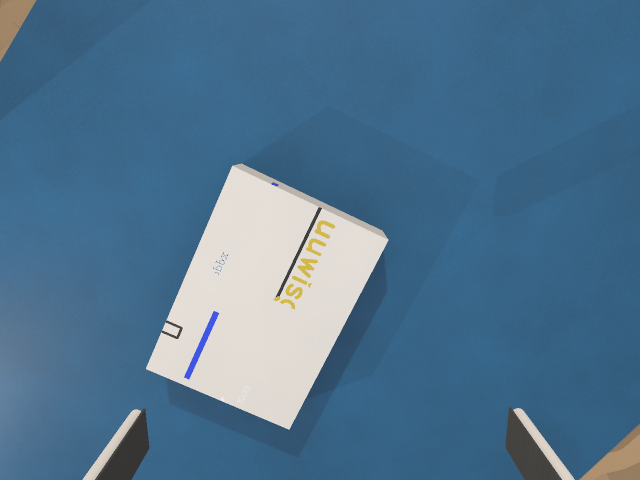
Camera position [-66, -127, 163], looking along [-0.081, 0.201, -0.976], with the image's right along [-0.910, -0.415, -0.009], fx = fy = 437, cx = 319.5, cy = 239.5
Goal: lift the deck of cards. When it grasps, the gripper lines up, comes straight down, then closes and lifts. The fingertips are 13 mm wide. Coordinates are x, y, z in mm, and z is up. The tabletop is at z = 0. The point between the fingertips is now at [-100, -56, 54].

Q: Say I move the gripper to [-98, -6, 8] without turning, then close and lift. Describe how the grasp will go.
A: The fingers miss it, and close on air.
